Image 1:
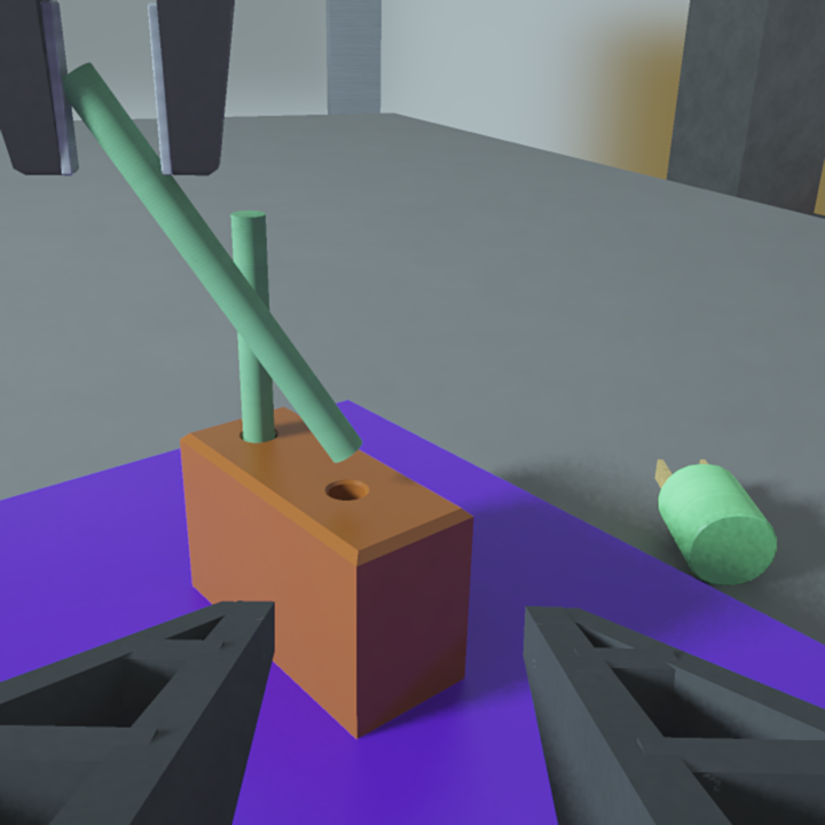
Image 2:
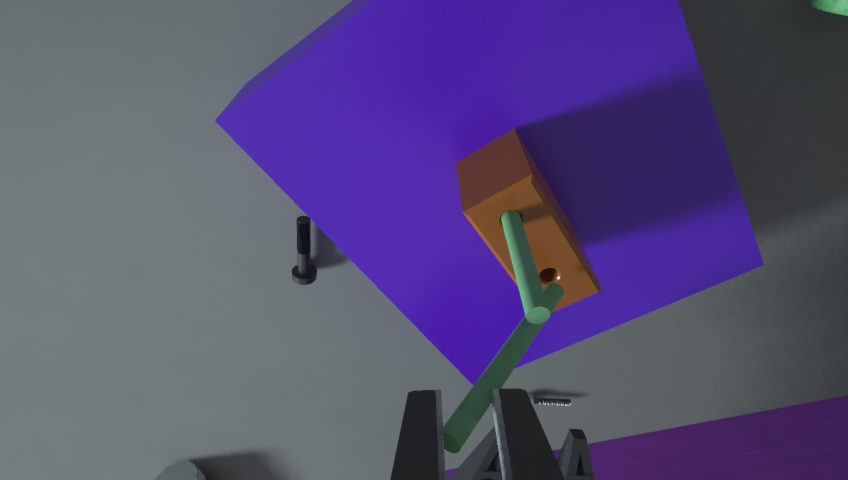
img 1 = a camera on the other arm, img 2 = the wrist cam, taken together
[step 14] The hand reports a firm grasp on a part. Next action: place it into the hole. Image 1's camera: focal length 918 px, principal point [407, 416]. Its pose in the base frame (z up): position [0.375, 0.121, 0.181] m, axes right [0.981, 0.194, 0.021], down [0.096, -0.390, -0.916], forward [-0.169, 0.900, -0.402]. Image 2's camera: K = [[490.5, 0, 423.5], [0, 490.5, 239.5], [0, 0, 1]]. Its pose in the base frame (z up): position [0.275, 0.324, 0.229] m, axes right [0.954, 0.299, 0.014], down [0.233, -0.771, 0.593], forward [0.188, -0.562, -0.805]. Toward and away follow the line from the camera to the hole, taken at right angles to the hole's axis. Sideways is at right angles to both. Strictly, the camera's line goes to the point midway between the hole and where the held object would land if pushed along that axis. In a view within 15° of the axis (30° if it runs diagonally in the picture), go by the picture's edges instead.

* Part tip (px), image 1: [348, 451]
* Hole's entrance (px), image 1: [347, 489]
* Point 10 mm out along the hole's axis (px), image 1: [346, 430]
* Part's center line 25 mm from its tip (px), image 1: [249, 315]
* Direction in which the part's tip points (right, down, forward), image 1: [0.54, 0.78, 0.30]
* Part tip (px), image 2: [555, 290]
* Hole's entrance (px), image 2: [549, 276]
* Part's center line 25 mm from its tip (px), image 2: [522, 337]
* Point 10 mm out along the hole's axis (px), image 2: [557, 298]
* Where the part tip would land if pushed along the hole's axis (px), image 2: [550, 276]
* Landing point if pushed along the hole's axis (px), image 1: [348, 489]

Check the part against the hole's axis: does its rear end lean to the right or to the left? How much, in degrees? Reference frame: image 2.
Left, 28°

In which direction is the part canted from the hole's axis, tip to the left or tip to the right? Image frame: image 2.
Right

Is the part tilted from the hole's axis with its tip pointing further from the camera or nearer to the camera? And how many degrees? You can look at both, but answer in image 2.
Further, 20°

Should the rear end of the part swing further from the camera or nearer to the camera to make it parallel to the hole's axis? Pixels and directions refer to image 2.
Further
